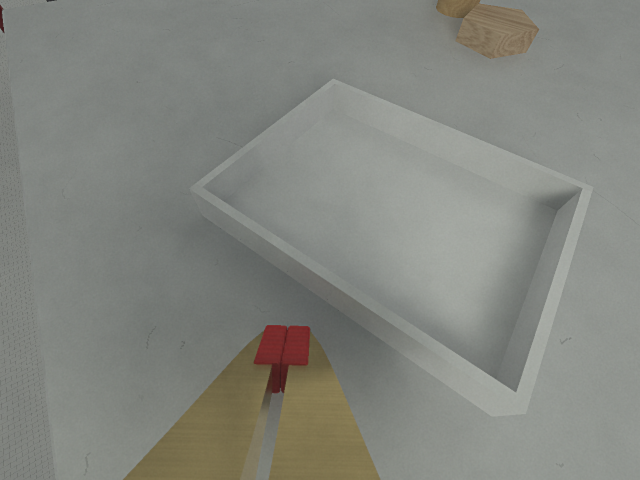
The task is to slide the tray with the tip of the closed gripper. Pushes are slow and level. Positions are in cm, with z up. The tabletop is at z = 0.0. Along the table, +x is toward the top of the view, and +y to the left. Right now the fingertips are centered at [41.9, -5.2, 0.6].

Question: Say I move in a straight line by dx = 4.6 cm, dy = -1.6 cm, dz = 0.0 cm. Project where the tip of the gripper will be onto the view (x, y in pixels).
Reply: [328, 237]

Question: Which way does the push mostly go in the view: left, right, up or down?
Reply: up

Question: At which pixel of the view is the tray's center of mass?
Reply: [389, 207]

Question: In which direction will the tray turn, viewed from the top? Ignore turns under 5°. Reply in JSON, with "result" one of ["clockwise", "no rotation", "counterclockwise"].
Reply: {"result": "clockwise"}

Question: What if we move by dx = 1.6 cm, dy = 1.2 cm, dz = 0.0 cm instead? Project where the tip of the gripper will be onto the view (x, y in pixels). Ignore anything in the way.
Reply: [260, 299]

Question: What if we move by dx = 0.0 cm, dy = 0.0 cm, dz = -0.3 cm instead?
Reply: [288, 340]
